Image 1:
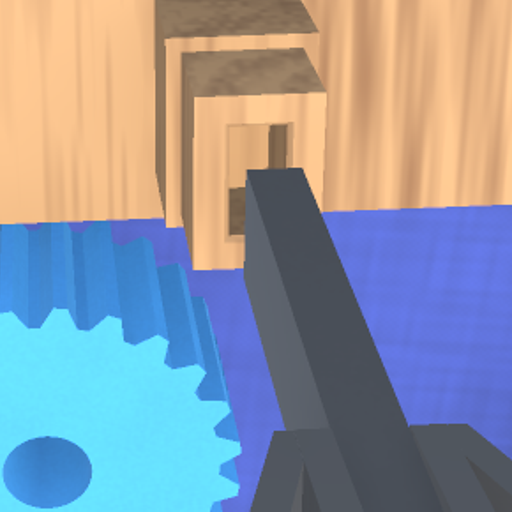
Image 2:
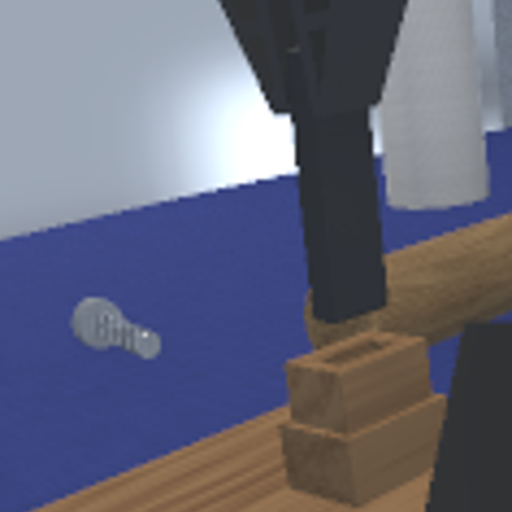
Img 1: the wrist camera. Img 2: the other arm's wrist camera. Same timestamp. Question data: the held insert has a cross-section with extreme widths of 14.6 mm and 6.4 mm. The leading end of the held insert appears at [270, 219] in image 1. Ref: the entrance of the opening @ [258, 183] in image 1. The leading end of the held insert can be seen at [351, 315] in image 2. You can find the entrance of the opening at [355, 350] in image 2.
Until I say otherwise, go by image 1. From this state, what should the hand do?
It's lined up and straight, so push it straight in.
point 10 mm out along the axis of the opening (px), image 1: [275, 232]
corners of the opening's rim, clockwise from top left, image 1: [230, 129], [288, 127], [285, 236], [229, 238]
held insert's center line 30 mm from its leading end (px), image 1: [336, 413]
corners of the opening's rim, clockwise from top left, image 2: [315, 359], [370, 338], [394, 342], [340, 363]
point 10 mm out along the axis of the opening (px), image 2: [349, 301]
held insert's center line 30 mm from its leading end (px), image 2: [335, 161]
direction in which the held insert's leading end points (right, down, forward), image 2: [0.07, 0.96, 0.26]
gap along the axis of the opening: 7 mm
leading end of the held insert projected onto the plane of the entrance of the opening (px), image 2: [356, 350]
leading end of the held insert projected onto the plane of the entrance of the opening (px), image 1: [259, 185]
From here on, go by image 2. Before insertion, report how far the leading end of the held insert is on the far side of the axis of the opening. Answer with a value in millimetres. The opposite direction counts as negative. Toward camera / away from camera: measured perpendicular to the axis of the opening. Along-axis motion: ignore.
0
